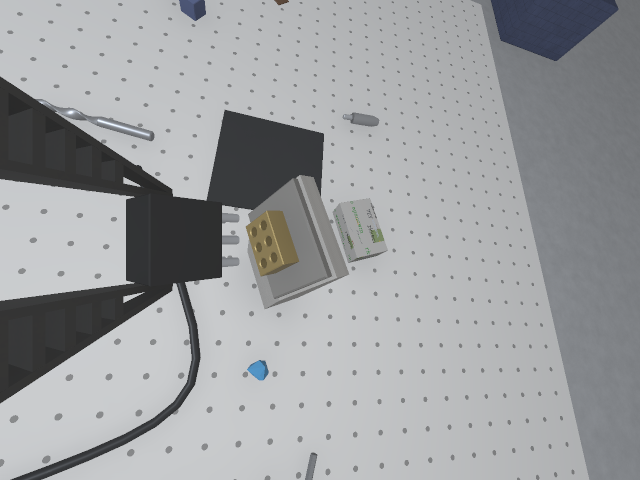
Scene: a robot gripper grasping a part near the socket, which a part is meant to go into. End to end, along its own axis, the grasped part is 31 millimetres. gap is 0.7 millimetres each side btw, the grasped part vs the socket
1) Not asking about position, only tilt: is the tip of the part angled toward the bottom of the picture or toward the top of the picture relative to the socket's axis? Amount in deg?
down, 4°
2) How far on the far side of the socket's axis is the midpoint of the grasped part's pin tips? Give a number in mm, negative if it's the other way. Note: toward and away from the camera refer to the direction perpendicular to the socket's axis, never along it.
-10.0
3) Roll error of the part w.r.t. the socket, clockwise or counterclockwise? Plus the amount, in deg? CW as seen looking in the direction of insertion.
clockwise, 22°
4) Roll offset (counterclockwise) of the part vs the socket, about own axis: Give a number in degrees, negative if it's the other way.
-22
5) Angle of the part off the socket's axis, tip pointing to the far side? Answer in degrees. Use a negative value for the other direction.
+3
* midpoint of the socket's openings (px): (263, 244)
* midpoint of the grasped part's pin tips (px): (230, 239)
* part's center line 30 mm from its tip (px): (141, 239)
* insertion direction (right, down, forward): [0.63, -0.07, 0.77]
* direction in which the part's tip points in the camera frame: [0.60, 0.00, 0.80]
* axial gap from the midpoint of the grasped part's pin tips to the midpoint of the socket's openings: 23.2 mm
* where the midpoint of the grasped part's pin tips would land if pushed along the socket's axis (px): (276, 236)
